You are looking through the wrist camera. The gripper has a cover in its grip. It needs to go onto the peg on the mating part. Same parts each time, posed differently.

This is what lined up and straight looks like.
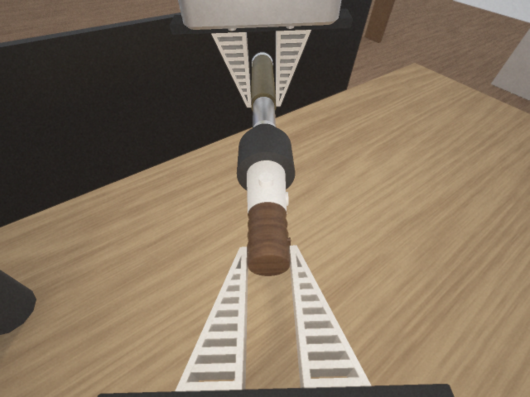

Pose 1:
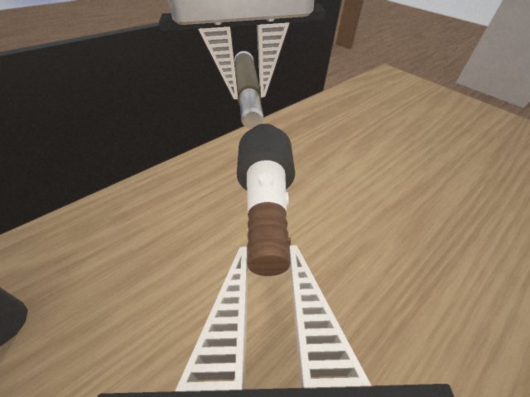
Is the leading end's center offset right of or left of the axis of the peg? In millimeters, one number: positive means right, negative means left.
+6.4
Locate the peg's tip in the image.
(252, 119)
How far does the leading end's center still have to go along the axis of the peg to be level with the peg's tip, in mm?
26.1 mm

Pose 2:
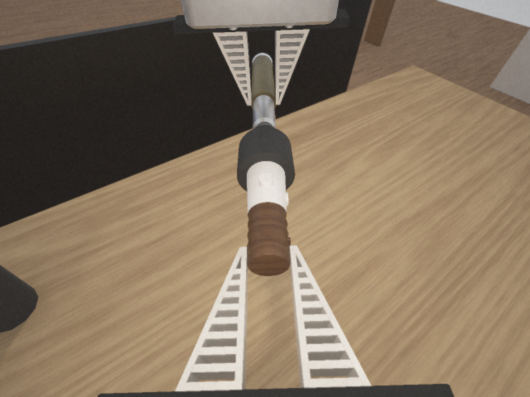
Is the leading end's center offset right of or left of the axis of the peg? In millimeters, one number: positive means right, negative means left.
-0.1
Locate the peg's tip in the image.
(264, 129)
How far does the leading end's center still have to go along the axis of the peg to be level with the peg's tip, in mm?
11.5 mm
